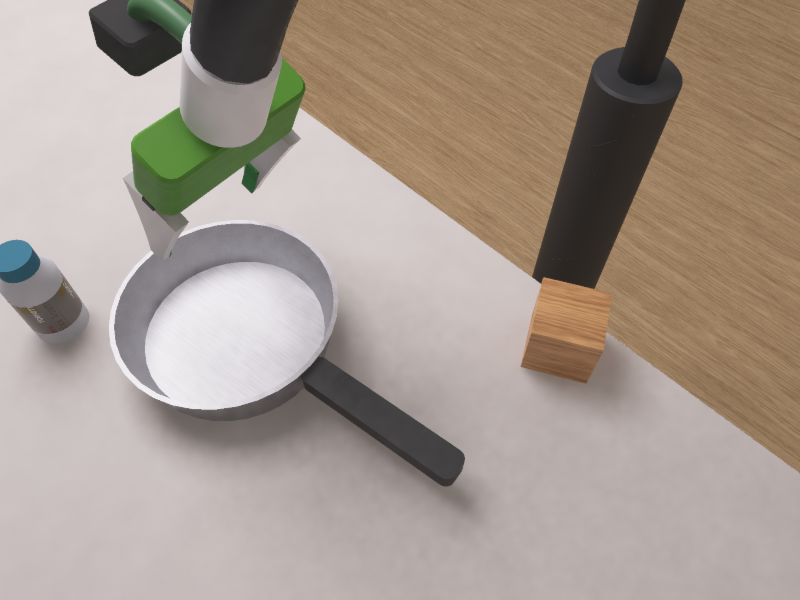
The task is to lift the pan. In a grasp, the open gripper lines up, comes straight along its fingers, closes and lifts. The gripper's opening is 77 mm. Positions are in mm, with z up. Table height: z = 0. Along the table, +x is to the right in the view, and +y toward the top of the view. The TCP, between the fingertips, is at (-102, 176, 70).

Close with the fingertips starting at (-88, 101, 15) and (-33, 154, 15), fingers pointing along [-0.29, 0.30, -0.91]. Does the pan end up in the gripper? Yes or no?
No
